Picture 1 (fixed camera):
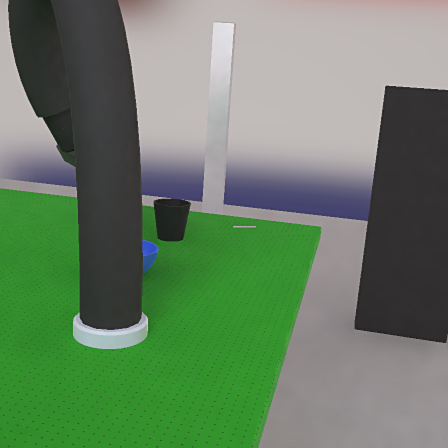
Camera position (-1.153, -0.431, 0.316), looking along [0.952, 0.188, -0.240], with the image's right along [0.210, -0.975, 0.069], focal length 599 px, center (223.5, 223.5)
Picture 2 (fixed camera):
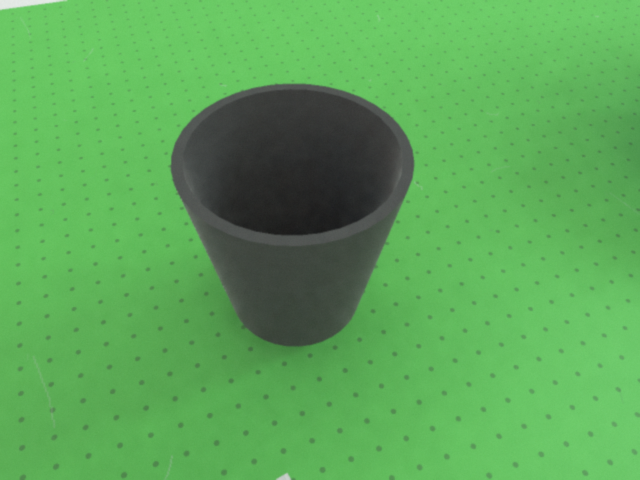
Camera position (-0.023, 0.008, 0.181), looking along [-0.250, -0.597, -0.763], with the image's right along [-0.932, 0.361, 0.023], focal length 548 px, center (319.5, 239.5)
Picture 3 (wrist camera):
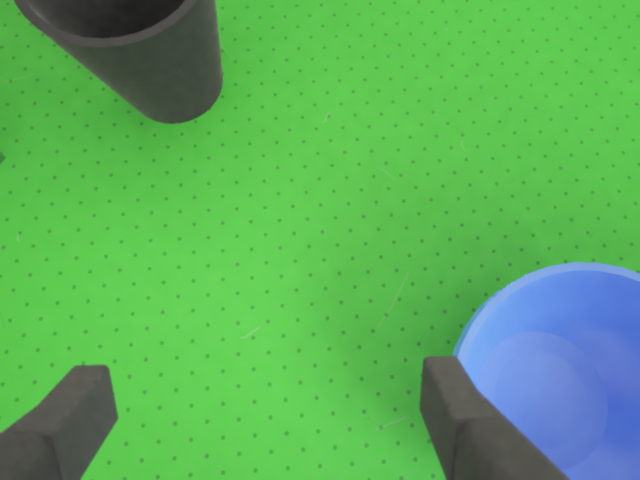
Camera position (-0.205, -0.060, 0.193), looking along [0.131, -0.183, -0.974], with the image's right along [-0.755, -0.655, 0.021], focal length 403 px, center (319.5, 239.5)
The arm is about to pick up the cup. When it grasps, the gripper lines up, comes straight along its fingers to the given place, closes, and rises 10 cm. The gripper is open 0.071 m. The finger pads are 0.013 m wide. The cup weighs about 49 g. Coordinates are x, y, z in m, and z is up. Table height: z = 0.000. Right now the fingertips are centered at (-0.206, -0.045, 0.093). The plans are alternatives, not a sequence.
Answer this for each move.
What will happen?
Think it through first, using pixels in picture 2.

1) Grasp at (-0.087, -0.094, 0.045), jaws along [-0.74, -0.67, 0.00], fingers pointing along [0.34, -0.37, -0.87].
Open fingertips: (333, 312) and (417, 166)
Their height above the table: 0.045 m
Way in: clear.
The fingers overlap it by 0.025 m from their tips.
They only catch its edge, so the first finger pushes it aside.
Answer: A finger catches its edge, and pushes it aside.

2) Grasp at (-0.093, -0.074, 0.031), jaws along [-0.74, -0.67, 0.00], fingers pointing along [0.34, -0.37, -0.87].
Open fingertips: (377, 387) and (451, 226)
Their height above the table: 0.031 m
Way in: clear.
Between the pads: nothing. They close 0.013 m to the side of it.
Answer: The fingers miss it, and close on air.
